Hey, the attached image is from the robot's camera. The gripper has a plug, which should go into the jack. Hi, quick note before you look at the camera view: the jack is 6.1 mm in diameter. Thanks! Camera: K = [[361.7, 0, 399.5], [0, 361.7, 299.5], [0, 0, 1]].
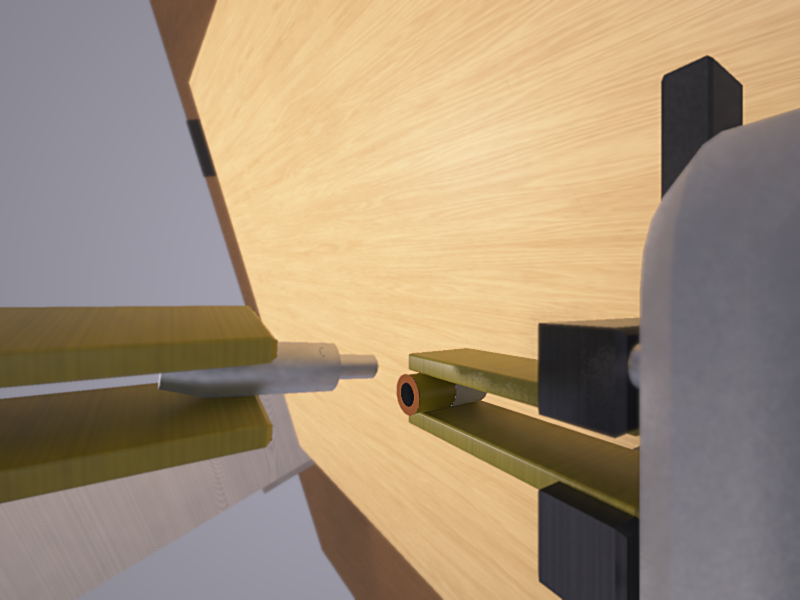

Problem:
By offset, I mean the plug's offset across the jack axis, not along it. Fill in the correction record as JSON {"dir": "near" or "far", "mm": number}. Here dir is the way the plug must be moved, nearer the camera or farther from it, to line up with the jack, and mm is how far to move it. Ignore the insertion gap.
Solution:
{"dir": "far", "mm": 5}

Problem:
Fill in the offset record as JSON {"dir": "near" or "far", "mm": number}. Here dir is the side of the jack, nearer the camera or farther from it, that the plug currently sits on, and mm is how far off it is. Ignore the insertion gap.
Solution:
{"dir": "near", "mm": 5}

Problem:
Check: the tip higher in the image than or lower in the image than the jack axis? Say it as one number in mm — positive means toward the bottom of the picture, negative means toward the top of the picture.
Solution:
-8

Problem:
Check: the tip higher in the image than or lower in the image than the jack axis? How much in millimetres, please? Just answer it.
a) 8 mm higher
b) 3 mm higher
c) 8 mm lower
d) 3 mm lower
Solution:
a

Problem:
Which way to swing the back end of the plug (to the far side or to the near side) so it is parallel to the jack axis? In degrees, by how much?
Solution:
3° to the far side
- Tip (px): [374, 366]
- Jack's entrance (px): [407, 394]
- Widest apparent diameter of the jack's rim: 24 px
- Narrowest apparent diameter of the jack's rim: 13 px
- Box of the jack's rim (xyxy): [400, 382, 414, 406]
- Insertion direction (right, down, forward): [0.84, 0.00, 0.54]
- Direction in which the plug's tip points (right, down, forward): [0.82, 0.09, 0.56]

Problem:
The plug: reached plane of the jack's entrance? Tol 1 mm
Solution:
No
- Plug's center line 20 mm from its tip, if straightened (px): [287, 376]
